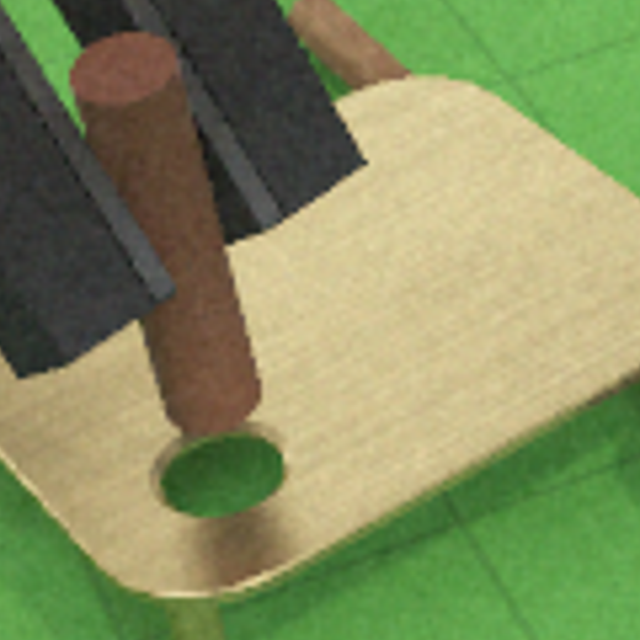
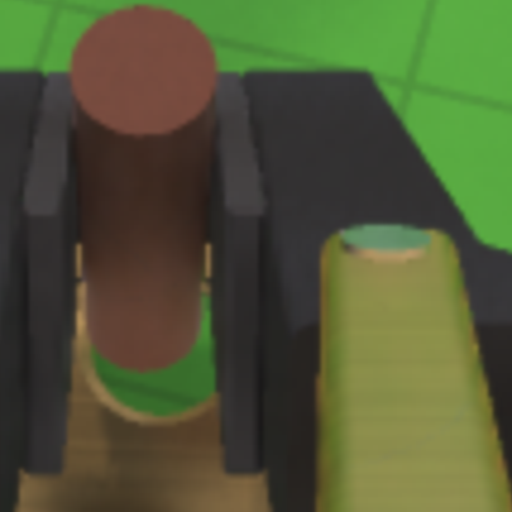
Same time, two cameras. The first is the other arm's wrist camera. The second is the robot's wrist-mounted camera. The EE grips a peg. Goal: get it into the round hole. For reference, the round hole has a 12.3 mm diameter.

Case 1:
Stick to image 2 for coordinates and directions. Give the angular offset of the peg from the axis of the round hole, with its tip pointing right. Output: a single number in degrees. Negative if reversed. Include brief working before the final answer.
Tip at (143, 317)
30 mm back along its center line: (143, 155)
If it were straight, that would be at (100, 187)
The difference has a component of 50.6 px right
At about 14.21 px/mm, that's 50.6 / 14.21 = 3.6 mm
Its tail end leans asin(3.6 / 30) = 7° that way, so its tip points left
=> -7
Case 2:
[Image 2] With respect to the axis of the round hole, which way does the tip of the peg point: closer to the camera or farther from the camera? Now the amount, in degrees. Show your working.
If it were straight, the peg would be seen about 19° from end-on
It's seen about 22° from end-on
Its tail end leans 22 - 19 = 3° farther from the camera, so its tip points closer to the camera
=> 3° closer
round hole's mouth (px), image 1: (221, 467)
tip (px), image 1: (212, 397)
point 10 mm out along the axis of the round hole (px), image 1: (205, 388)
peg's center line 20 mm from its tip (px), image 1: (172, 250)
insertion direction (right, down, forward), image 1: [0.10, 0.87, 0.49]
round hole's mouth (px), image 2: (161, 343)
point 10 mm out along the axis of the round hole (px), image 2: (149, 308)
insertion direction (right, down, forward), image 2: [0.10, 0.38, 0.92]
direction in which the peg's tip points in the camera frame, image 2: [0.00, 0.46, 0.89]
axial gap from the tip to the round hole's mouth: 8.4 mm
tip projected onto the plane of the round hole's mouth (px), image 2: (153, 346)
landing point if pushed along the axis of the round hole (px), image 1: (225, 463)
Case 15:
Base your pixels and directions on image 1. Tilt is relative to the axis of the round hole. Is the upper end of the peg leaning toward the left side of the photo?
Yes
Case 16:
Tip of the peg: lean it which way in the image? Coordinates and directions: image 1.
Left
